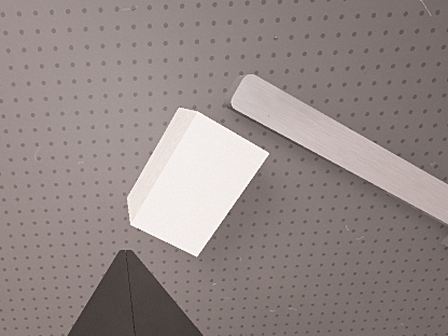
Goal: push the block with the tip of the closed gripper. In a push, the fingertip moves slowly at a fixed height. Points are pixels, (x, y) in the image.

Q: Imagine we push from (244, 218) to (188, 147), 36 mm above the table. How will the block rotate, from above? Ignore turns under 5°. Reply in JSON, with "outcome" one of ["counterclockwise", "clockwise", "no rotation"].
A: {"outcome": "counterclockwise"}
